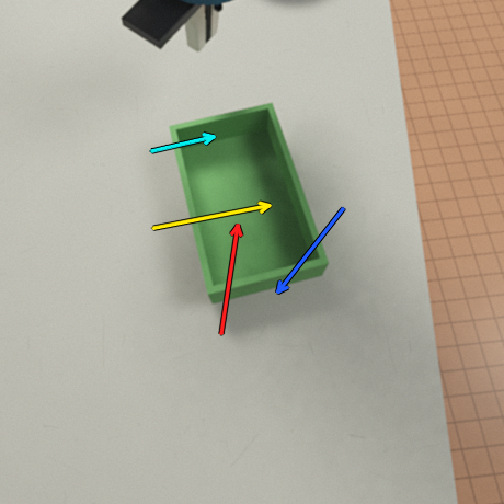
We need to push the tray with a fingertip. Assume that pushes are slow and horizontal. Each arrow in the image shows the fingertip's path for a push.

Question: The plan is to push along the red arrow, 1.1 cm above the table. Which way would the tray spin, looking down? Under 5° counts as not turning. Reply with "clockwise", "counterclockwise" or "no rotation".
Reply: no rotation
